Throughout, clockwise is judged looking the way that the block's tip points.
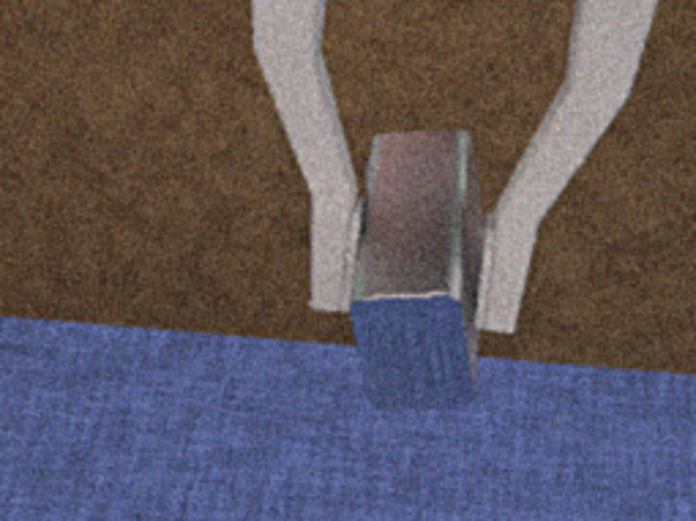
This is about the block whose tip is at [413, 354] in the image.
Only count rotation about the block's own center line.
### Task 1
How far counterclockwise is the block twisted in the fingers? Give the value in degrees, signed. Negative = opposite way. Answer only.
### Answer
-12.0
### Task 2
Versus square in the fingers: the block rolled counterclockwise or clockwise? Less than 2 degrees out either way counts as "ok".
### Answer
clockwise
